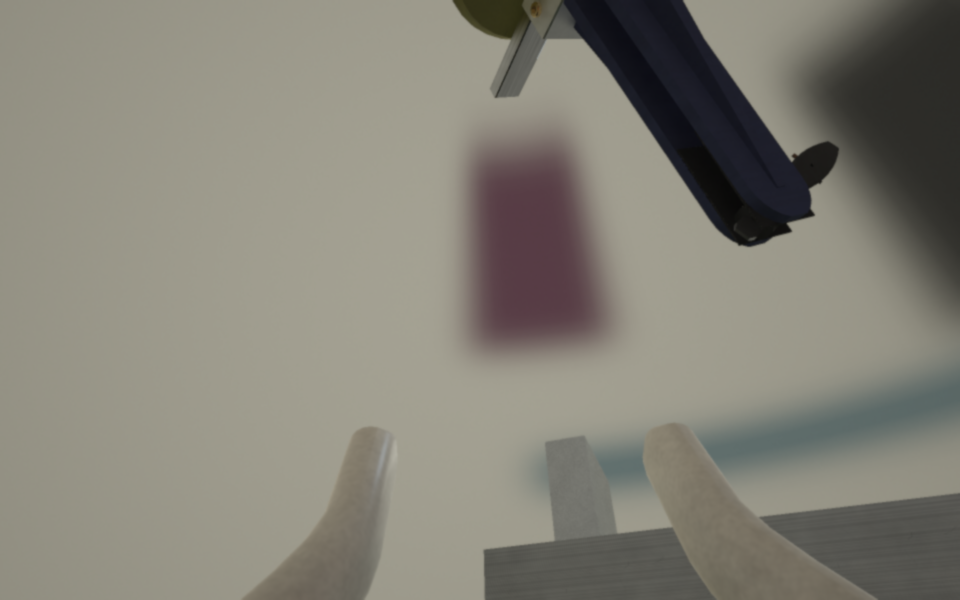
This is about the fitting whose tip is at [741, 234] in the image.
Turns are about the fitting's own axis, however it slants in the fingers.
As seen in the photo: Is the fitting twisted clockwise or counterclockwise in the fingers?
counterclockwise

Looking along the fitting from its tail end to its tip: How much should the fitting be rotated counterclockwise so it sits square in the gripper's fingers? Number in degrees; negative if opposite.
10

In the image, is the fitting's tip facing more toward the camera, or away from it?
toward

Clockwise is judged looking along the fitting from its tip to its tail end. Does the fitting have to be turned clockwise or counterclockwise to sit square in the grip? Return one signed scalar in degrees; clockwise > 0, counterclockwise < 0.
10

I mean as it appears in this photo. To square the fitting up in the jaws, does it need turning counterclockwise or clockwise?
clockwise
